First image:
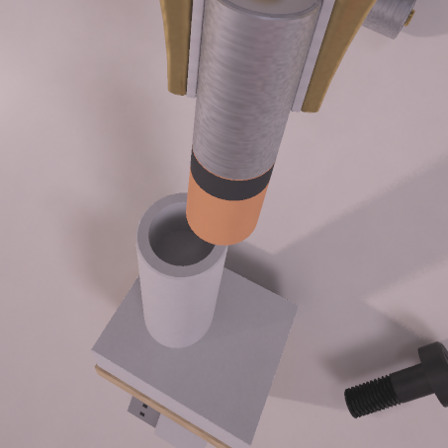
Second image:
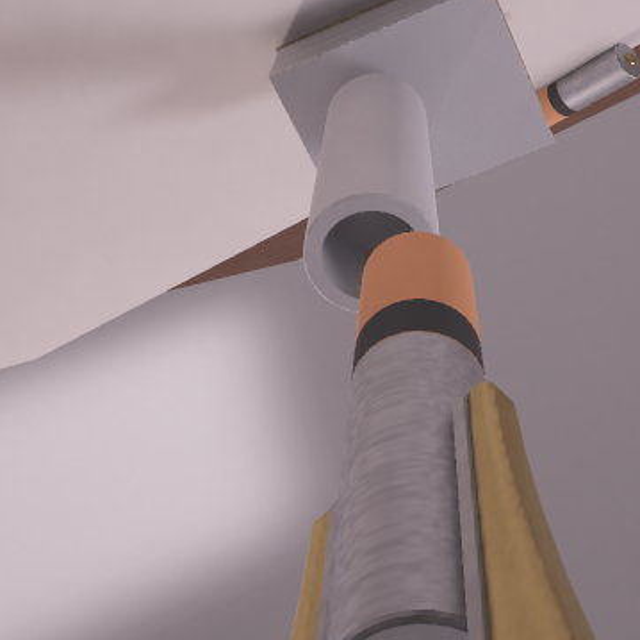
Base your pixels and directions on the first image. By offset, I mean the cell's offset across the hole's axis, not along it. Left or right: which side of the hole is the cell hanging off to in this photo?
right
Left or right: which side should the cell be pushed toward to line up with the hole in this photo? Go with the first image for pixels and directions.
left
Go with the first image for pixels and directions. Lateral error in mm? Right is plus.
7.6 mm
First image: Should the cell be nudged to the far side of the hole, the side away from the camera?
Yes
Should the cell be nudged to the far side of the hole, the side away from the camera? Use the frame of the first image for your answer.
Yes
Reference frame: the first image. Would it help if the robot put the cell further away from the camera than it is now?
Yes
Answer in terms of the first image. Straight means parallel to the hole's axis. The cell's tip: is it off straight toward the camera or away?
Toward, by 3°.
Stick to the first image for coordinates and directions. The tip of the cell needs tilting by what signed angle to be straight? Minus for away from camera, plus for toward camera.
-3°
